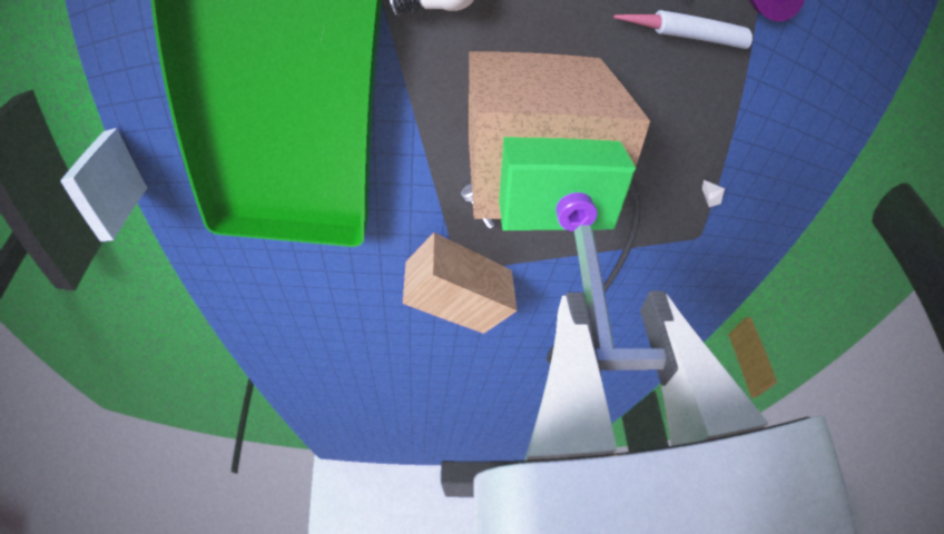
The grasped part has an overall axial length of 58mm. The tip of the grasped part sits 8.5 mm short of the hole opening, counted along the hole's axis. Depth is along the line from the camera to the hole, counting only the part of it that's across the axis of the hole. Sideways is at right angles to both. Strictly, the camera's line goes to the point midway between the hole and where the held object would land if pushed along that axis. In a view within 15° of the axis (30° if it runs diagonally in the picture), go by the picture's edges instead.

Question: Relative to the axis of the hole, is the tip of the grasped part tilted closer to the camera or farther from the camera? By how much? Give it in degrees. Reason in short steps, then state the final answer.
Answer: If it were straight, the grasped part would be seen about 48° from end-on
It's seen about 46° from end-on
Its rear end leans 48 - 46 = 2° closer to the camera, so its tip points farther from the camera
Answer: 2° farther
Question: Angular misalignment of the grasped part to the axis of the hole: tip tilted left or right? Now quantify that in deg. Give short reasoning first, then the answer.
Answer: Tip at [583, 230]
50 mm back along its center line: [602, 346]
If it were straight, that would be at [616, 345]
The difference has a component of 13.9 px left
At about 3.22 px/mm, that's 13.9 / 3.22 = 4.3 mm
Its rear end leans asin(4.3 / 50) = 5° that way, so its tip points right
Answer: 5° right
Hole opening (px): [578, 217]
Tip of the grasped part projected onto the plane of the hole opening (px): [578, 215]
